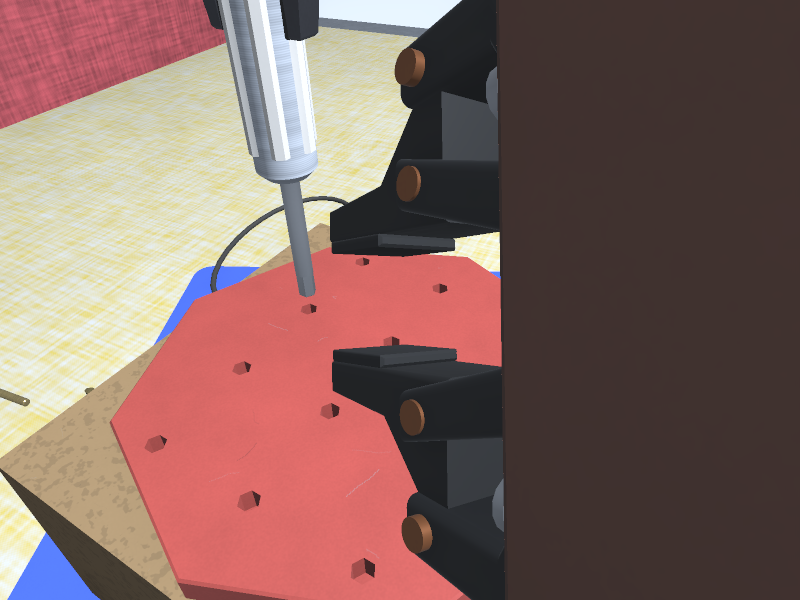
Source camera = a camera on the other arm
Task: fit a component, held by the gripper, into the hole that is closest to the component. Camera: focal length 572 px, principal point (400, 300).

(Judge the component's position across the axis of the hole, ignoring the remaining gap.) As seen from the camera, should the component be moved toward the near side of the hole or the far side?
far

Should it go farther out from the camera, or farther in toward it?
Farther out from the camera, 2.8 mm.

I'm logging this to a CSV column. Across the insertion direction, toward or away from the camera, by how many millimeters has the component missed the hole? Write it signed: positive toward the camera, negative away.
2.8
